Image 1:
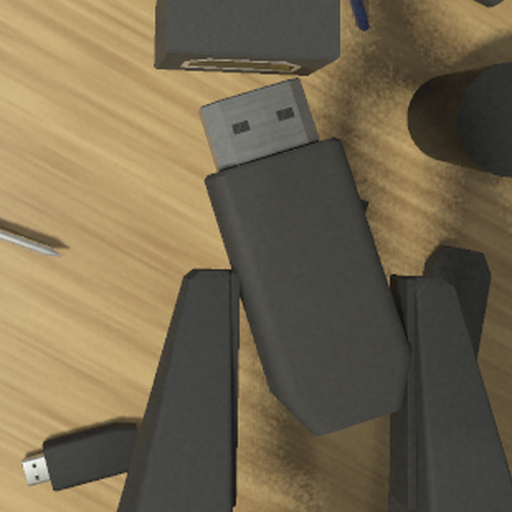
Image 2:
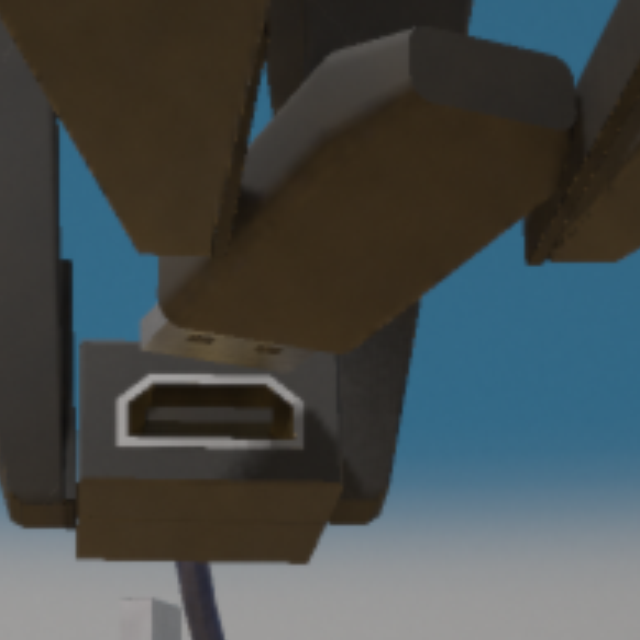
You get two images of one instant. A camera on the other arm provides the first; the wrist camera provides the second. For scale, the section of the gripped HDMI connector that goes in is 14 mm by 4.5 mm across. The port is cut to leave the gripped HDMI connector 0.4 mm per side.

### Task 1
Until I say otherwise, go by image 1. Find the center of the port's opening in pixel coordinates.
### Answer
(242, 65)
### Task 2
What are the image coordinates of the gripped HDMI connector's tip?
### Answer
(249, 92)
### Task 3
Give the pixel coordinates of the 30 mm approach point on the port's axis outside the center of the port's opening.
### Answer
(238, 282)
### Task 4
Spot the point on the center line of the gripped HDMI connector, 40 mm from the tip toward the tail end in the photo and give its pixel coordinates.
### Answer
(343, 384)
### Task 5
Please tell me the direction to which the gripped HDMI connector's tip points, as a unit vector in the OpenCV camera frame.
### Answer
[-0.29, -0.95, 0.09]
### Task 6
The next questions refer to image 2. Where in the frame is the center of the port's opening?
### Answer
(210, 411)
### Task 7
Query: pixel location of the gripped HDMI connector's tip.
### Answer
(214, 339)
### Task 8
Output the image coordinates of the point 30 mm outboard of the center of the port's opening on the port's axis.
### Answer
(243, 256)
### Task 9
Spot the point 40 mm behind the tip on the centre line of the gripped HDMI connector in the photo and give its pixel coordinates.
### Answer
(457, 111)
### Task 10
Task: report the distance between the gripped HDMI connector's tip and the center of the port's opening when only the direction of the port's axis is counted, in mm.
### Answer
5 mm
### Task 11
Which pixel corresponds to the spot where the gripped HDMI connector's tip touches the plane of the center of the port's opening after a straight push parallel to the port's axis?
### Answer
(210, 360)
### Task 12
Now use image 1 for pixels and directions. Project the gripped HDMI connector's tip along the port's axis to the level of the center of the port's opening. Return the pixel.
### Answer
(249, 58)
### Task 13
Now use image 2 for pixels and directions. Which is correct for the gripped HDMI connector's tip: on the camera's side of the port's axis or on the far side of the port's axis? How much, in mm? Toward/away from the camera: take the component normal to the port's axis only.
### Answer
far side, 5 mm
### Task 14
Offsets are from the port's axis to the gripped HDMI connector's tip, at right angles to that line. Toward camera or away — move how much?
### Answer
5 mm toward the camera.
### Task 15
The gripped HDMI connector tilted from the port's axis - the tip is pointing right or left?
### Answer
left
